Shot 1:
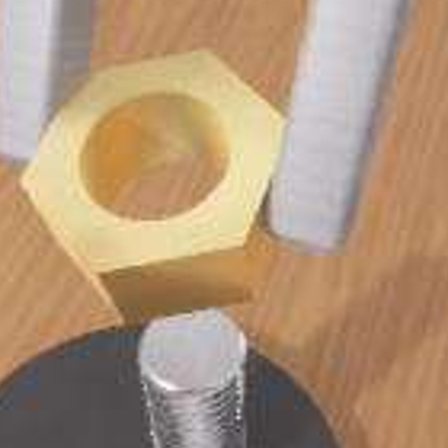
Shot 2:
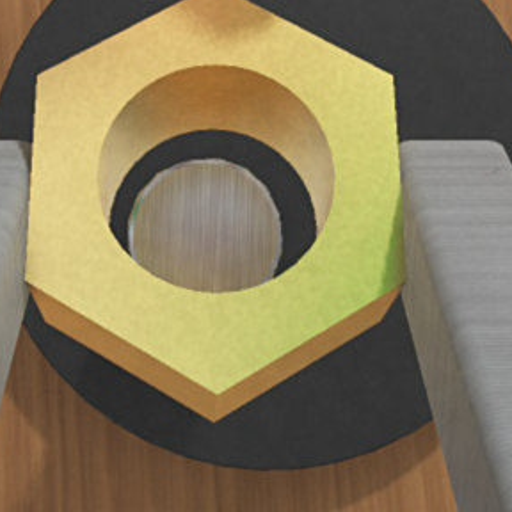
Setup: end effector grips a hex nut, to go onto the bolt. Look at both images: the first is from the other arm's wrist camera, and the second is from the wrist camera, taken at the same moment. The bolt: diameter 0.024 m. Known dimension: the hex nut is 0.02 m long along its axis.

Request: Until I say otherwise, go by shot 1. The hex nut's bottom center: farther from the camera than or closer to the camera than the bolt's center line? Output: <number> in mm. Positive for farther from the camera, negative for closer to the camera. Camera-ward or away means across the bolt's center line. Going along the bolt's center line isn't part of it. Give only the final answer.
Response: 0.6
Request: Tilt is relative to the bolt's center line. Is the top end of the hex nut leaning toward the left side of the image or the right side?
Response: Left side
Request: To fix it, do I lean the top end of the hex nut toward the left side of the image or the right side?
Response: Right side
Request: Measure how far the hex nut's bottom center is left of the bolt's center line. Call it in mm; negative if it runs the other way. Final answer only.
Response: 0.8
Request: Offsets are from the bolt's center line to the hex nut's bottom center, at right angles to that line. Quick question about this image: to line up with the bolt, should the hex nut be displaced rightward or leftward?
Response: It should be displaced rightward.
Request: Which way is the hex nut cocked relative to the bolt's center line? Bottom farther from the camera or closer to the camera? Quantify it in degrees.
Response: 11.8° farther
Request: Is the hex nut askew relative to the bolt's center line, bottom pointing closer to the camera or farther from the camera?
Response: Farther
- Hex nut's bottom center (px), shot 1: (176, 217)
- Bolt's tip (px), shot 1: (191, 345)
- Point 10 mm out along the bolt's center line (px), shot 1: (189, 318)
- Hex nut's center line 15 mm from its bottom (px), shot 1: (160, 172)
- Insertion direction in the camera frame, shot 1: [0.05, 0.64, 0.77]
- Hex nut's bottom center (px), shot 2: (212, 227)
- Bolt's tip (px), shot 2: (205, 235)
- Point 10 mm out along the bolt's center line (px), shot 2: (205, 233)
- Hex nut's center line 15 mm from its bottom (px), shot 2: (215, 189)
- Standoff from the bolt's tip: 40.4 mm
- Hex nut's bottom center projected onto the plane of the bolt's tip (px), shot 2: (211, 236)
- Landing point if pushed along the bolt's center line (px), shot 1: (187, 343)
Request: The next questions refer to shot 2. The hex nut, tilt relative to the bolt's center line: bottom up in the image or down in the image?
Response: Down
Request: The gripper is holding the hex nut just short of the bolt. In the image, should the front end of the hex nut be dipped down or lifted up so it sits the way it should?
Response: up
